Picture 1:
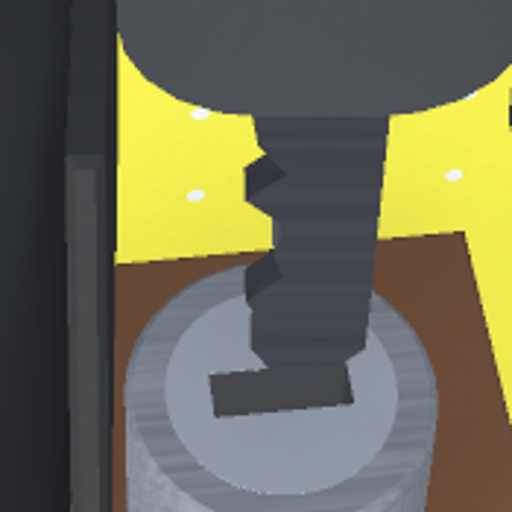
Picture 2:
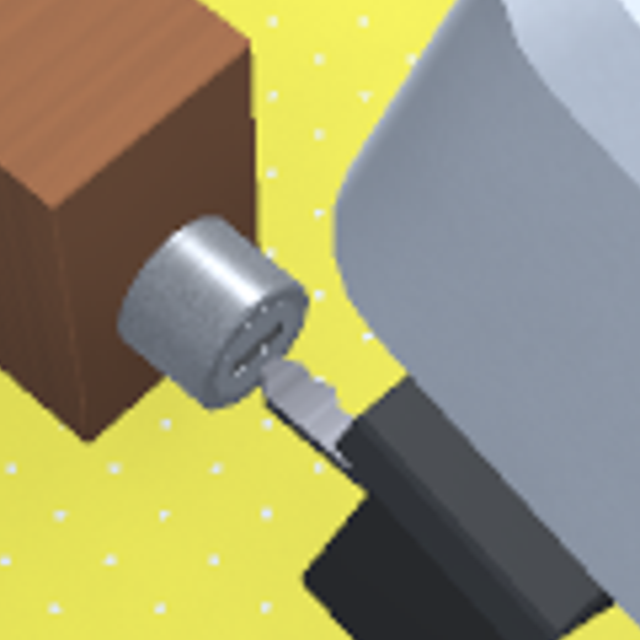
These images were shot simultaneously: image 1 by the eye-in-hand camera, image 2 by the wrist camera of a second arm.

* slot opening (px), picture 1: (281, 389)
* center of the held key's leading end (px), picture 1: (296, 362)
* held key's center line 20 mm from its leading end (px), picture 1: (312, 143)
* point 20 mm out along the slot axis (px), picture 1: (293, 178)
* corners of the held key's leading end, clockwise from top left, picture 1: (276, 346), (315, 346), (317, 379), (278, 379)
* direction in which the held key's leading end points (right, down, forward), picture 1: [0.00, 0.73, 0.68]
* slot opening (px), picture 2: (256, 349)
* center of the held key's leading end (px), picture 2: (268, 367)
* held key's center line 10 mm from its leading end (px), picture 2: (331, 420)
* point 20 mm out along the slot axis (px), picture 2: (385, 455)
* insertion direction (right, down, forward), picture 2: [-0.74, -0.58, 0.36]
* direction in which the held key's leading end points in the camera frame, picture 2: [-0.73, -0.58, 0.35]
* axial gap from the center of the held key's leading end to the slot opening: 3 mm
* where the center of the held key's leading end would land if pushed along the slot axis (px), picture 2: (251, 353)
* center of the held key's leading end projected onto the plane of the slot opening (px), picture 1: (295, 387)
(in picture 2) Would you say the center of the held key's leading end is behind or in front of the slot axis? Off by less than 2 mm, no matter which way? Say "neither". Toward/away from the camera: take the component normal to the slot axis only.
neither
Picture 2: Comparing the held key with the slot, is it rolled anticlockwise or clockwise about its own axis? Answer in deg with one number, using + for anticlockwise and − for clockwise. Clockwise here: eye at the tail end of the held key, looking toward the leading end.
-6.2
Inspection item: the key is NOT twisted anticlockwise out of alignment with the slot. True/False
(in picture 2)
True
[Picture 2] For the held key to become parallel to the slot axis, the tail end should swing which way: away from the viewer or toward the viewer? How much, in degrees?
0.3° toward
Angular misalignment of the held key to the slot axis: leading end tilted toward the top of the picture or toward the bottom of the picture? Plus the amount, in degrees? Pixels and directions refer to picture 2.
0.5° up
